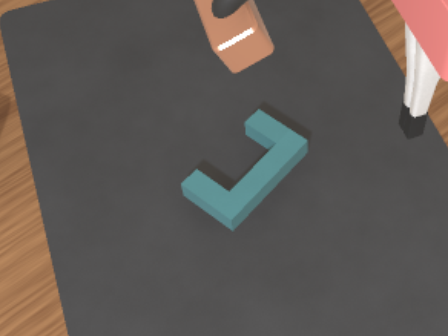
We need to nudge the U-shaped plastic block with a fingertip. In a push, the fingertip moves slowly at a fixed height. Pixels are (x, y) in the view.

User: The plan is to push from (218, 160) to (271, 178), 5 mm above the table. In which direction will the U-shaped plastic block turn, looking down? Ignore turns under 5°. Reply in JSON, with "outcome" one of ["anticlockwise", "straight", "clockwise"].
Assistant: {"outcome": "straight"}
